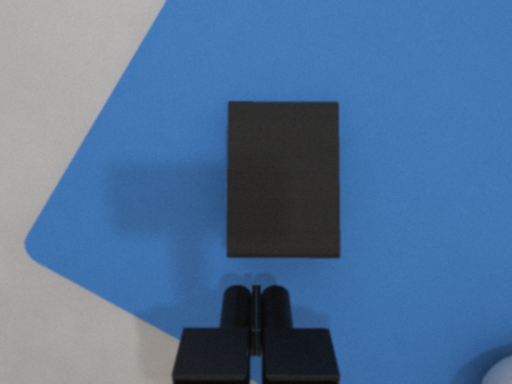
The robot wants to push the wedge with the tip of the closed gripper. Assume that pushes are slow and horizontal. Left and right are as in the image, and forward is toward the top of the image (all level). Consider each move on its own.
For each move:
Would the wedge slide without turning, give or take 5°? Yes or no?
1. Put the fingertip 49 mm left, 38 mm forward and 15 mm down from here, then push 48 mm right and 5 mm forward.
Yes
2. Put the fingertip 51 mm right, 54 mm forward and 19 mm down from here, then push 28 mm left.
No
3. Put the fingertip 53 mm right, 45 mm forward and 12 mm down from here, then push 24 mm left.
Yes
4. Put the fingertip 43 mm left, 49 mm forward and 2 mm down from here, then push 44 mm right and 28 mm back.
No
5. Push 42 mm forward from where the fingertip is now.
No
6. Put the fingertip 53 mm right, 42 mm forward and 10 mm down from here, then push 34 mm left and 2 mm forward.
Yes
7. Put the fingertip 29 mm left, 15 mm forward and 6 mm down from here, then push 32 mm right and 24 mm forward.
No
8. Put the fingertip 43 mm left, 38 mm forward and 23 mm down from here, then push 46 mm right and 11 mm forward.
No
